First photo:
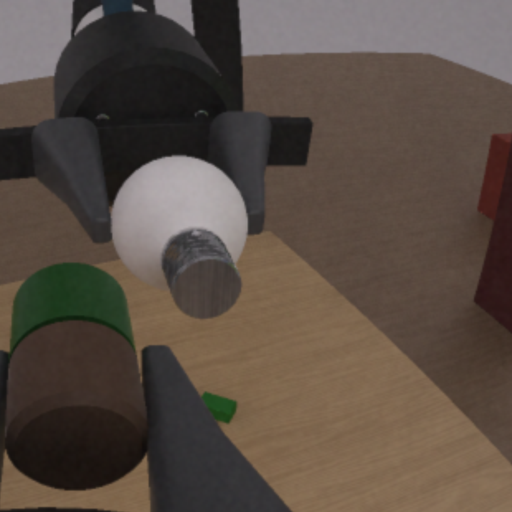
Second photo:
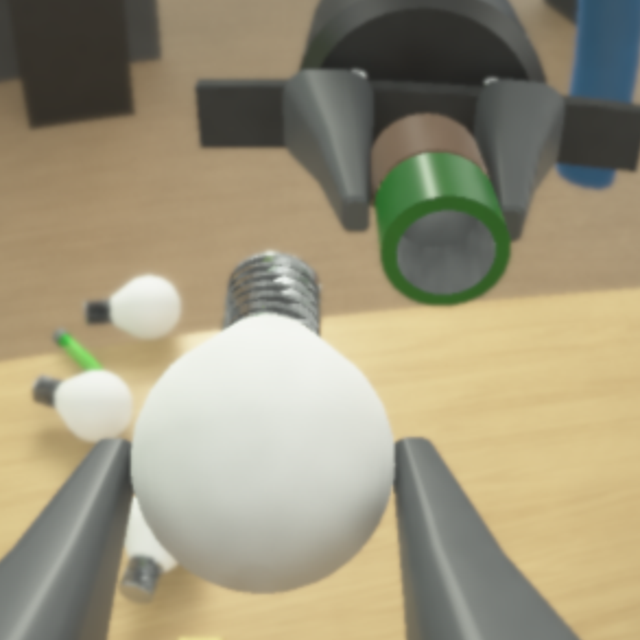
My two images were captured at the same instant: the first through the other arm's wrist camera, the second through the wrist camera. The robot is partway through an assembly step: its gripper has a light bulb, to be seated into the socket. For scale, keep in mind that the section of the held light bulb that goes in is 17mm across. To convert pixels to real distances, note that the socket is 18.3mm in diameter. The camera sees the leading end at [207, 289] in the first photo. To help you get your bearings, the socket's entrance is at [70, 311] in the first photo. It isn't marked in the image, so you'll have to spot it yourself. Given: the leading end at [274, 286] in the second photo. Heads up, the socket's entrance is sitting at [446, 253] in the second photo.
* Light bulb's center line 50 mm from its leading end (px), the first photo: [173, 210]
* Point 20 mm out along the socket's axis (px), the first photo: [67, 262]
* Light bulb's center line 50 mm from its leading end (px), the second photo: [259, 522]
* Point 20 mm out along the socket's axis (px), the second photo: [460, 317]
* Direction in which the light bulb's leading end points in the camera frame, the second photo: [0.03, -0.80, 0.60]
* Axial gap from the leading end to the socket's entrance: 8 mm
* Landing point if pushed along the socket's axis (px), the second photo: [275, 262]
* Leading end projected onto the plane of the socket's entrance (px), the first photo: [215, 310]

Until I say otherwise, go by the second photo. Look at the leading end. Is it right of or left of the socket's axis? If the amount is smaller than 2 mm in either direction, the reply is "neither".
Left

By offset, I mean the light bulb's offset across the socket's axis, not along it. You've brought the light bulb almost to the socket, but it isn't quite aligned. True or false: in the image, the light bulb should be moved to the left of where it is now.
False

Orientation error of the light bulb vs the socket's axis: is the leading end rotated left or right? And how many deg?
Right, 1 degree

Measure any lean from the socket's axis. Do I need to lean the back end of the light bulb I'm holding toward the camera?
Yes.

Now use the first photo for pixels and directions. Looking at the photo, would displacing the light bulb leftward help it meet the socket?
Yes

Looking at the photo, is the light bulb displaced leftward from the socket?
No

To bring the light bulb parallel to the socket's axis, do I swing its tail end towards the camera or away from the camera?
Towards
